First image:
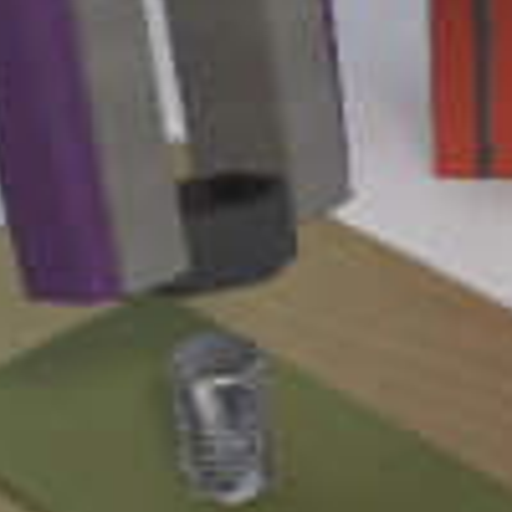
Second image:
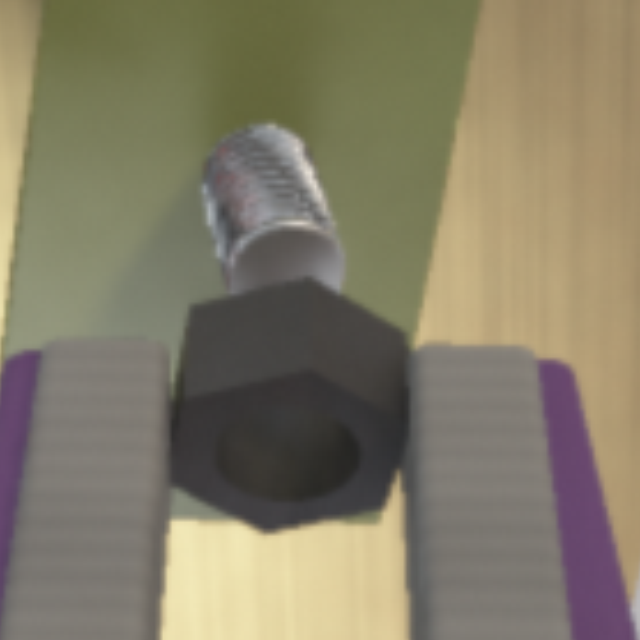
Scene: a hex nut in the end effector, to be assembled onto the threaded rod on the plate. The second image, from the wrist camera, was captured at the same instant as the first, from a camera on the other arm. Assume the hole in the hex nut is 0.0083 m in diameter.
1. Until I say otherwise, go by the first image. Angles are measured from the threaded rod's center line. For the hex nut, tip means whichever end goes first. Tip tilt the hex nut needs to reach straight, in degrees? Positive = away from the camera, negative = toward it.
+17.4°

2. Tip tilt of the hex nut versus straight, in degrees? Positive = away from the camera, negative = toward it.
-17.4°

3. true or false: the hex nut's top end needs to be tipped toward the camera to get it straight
true

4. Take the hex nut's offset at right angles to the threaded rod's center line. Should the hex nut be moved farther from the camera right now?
No

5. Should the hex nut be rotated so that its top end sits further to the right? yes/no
yes

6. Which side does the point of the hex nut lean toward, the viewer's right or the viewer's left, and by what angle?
The viewer's right, 4.5°
